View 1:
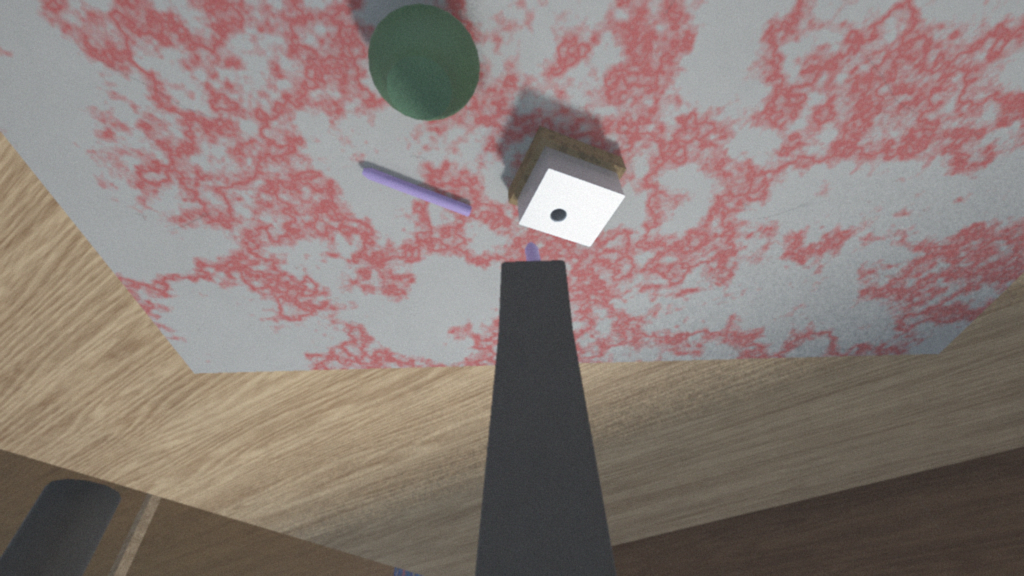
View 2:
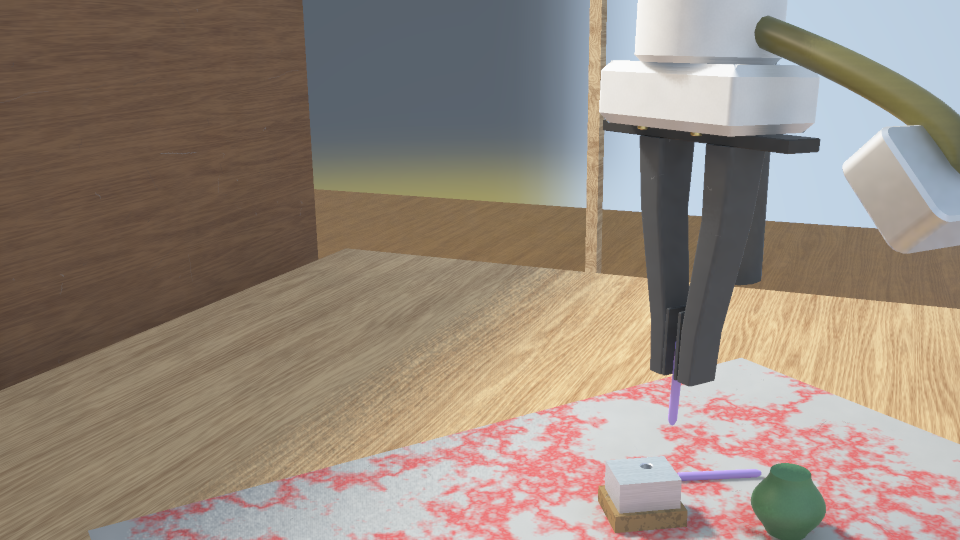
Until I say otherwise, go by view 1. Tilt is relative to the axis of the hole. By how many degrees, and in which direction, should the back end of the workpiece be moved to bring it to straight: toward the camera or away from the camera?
7°, away from the camera
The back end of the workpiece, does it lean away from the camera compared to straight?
No
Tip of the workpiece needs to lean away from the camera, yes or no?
No
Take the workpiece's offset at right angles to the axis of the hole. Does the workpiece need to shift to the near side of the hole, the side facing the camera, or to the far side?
far
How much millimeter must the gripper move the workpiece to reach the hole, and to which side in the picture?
11.5 mm to the right
